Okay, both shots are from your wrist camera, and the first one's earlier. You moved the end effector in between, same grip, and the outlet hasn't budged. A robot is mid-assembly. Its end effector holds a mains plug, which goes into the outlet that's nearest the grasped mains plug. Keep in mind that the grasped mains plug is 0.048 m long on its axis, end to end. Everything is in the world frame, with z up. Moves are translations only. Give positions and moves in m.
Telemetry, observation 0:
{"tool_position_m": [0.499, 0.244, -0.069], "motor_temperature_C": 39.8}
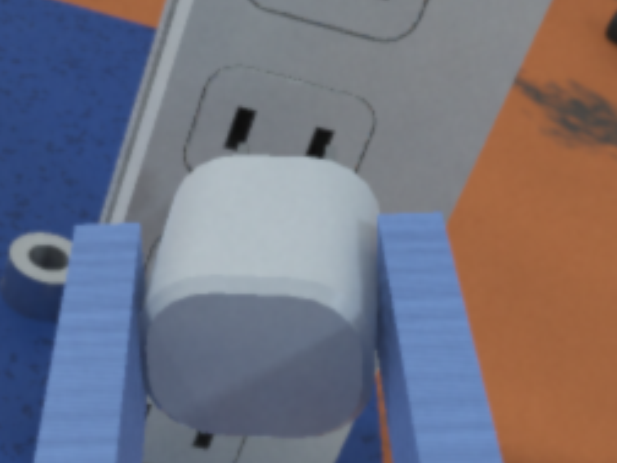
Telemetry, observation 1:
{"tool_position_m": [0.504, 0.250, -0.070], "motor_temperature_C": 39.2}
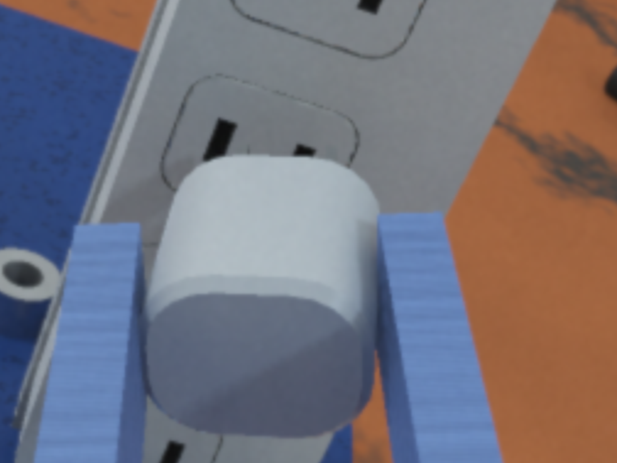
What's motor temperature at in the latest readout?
39.2 C
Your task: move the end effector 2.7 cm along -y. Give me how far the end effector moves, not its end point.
[0.000, -0.027, 0.000]
